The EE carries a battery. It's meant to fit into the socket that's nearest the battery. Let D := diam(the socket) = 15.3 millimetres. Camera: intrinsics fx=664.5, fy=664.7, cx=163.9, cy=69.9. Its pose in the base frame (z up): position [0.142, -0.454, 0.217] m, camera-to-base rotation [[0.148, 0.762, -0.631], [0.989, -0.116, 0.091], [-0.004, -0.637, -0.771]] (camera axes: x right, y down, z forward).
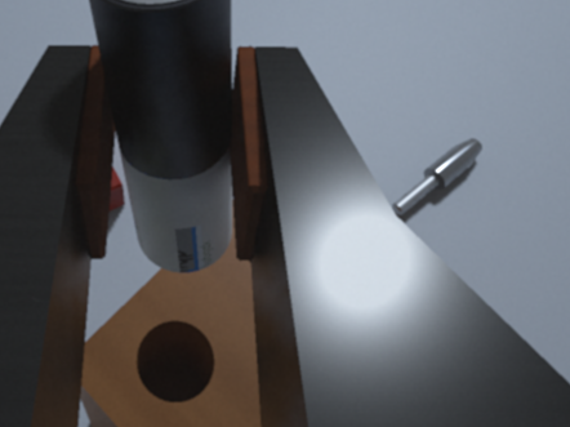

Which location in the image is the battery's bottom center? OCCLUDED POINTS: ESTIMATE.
(184, 229)
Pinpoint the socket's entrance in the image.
(175, 360)
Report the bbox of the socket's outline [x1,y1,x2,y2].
[136, 321, 214, 402]
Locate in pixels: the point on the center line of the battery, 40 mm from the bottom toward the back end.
(164, 35)
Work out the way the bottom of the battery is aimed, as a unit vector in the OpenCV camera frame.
[0.07, 0.69, 0.72]
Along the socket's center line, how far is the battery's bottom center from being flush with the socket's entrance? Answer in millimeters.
43.6 mm
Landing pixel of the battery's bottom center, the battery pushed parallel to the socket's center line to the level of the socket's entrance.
(180, 328)
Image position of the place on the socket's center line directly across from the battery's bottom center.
(178, 269)
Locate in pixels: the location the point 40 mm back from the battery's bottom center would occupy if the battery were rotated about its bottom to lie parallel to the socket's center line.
(191, 55)
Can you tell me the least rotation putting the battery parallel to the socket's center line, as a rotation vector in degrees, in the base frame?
[-3, 5, 0]
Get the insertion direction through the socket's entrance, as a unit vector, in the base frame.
[0.00, 0.00, -1.00]
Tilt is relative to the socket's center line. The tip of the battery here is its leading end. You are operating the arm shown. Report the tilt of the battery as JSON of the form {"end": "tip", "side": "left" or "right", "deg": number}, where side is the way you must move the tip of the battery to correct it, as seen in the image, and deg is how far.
{"end": "tip", "side": "left", "deg": 4}
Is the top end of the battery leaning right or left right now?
Left
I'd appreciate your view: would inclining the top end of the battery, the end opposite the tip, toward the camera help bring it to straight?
Yes
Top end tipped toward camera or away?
away
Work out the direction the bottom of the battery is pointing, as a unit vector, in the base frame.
[0.08, 0.06, -0.99]
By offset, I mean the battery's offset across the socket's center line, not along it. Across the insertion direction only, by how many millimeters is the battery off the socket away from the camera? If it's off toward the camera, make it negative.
+6.2 mm
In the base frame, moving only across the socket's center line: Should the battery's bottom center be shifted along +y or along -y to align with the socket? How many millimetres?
-y, 1.9 mm
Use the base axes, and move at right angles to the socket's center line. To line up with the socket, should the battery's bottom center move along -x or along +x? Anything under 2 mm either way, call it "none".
+x
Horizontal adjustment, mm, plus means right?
-0.7 mm
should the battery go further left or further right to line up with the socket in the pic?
further left
